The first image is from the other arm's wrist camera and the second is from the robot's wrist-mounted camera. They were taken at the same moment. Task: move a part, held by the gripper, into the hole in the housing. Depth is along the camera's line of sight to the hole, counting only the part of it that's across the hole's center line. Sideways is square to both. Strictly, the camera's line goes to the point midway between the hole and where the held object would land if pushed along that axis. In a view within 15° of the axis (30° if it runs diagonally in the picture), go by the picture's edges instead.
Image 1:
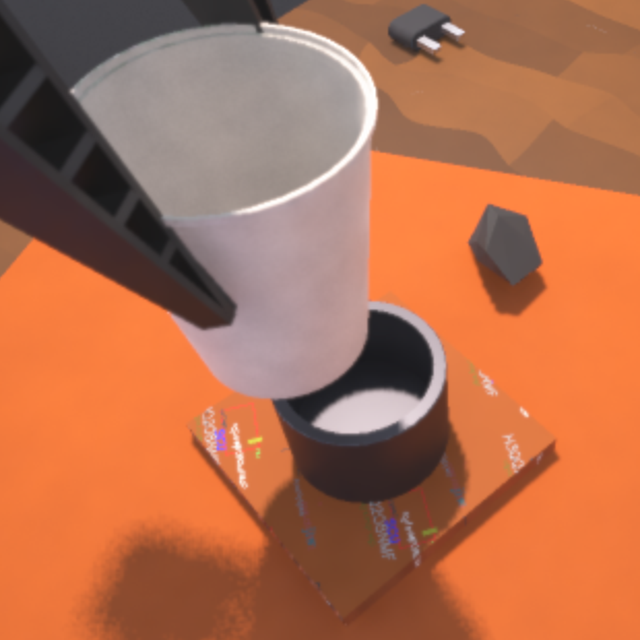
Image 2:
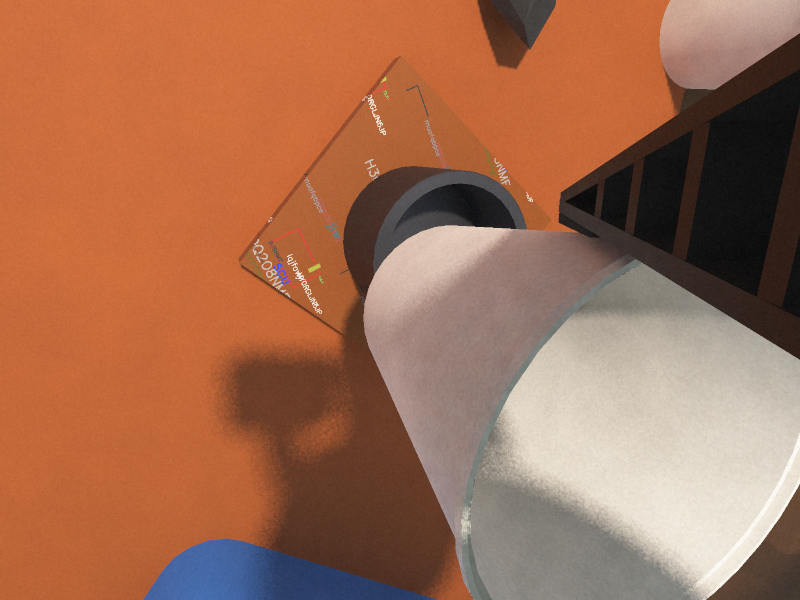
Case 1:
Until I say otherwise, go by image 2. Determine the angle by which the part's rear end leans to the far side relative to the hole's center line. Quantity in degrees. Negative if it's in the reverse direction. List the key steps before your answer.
Tip at (444, 310)
50 mm back along its center line: (540, 375)
If it were straight, that would be at (540, 375)
The difference has a component of 0.0 px to the near side
At about 3.36 px/mm, that's 0.0 / 3.36 = 0.0 mm
Its rear end leans asin(0.0 / 50) = 0° that way
So: 0
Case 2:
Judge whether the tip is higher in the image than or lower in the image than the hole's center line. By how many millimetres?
17.1 mm lower
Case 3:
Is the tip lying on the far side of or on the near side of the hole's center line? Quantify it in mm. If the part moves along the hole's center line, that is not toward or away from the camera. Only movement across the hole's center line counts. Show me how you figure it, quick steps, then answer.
Image 2: tip at (444, 310), hole at (455, 258)
Image 1: tip at (285, 330), hole at (357, 367)
Let g be the gap along the axis, d the offset away from image 2's camera, and s the offset downward in image 2
s ≈ 17.1 mm
In image 2 it looks 3.6 mm out along the axis: 0.49 g + 0.87 d - 0.08 s = 3.6
In image 1 it looks 16.4 mm out along the axis: 0.59 g - 0.63 d - 0.5 s = 16.4
Solving: g = 30.2 mm, d = -11.3 mm
So: 11.3 mm to the near side
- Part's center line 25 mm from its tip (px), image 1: (269, 279)
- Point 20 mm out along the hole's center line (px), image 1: (350, 333)
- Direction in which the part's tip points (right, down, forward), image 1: [-0.01, 0.60, 0.80]
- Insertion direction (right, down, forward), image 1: [-0.01, 0.60, 0.80]
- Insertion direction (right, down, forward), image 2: [-0.35, -0.28, 0.89]
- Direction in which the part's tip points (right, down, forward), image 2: [-0.35, -0.28, 0.89]
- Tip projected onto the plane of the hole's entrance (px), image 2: (410, 286)
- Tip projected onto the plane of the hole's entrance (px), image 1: (301, 382)
